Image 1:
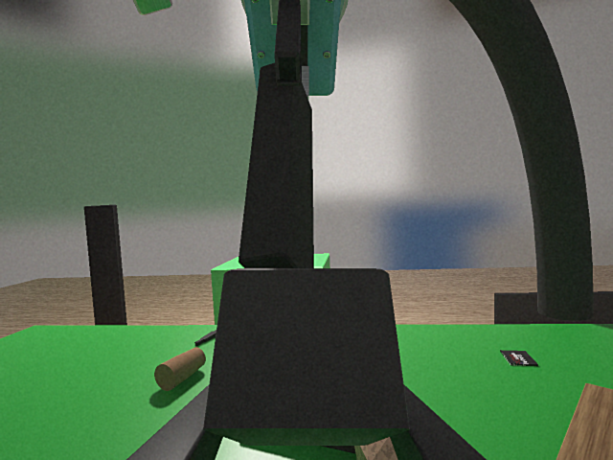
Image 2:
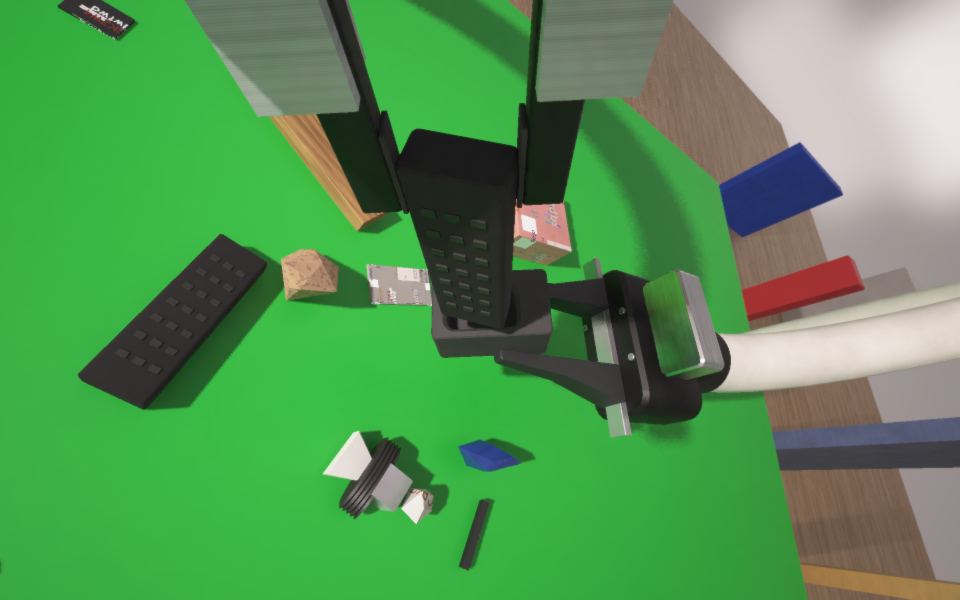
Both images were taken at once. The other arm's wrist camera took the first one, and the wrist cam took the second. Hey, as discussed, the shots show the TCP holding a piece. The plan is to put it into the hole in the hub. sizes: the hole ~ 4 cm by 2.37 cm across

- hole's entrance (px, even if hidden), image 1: (297, 320)
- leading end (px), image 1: (279, 279)
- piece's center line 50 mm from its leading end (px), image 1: (283, 174)
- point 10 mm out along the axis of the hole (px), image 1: (297, 292)
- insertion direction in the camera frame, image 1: [0.00, 0.84, -0.54]
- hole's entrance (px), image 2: (481, 307)
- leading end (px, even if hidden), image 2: (475, 307)
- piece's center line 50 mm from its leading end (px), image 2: (469, 257)
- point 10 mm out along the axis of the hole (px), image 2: (480, 300)
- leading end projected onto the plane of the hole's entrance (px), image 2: (477, 319)
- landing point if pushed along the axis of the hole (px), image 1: (277, 323)

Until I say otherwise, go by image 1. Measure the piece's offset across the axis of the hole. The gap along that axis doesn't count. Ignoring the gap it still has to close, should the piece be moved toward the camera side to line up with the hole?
Yes

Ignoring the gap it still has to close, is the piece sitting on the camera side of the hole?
No

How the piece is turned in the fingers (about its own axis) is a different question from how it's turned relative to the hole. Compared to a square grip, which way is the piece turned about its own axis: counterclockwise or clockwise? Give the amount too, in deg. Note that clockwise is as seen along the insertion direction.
clockwise, 18°

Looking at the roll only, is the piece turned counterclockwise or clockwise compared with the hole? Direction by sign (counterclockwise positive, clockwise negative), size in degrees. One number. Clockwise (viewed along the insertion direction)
-18

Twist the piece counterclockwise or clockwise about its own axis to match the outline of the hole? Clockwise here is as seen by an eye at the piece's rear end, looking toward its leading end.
counterclockwise

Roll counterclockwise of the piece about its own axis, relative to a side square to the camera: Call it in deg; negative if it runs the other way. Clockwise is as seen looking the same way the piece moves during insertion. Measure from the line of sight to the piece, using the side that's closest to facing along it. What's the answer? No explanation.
-23

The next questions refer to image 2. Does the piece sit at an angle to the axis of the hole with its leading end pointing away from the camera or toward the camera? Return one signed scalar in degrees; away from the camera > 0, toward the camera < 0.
0
